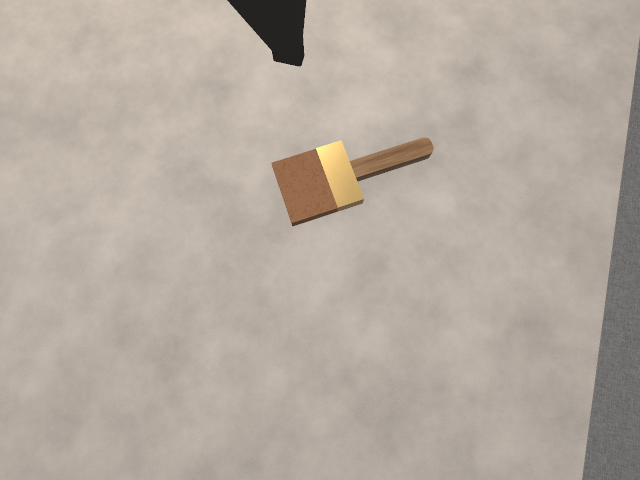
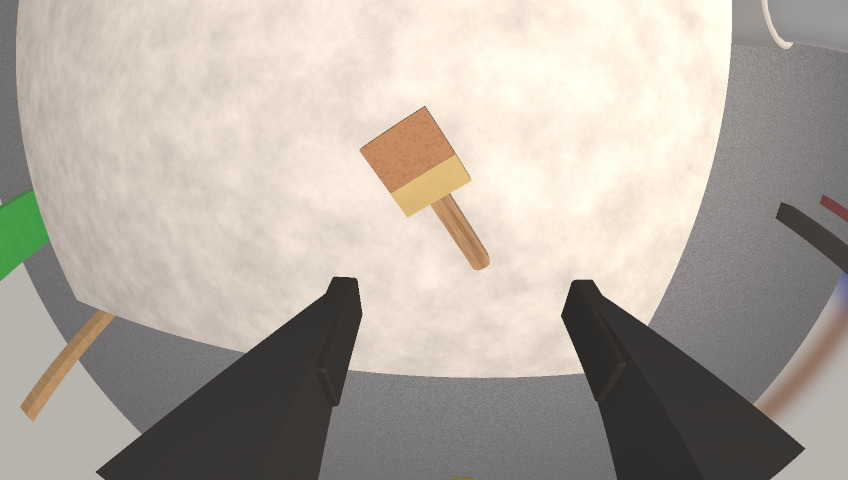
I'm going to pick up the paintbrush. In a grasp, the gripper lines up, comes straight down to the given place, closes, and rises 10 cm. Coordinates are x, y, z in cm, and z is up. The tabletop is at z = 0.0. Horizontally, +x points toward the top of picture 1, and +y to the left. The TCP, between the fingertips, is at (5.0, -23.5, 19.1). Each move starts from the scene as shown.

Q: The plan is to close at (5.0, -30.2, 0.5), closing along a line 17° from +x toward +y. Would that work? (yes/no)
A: yes

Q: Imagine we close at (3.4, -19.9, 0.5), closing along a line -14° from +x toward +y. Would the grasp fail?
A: Yes

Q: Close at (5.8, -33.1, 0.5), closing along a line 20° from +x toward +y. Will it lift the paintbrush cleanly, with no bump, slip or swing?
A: Yes.

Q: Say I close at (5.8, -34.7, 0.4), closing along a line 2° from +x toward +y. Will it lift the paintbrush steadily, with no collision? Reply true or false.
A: true

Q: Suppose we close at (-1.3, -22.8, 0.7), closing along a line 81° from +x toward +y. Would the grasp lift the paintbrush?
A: No.

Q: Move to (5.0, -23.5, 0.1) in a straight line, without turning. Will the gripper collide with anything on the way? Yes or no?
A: Yes
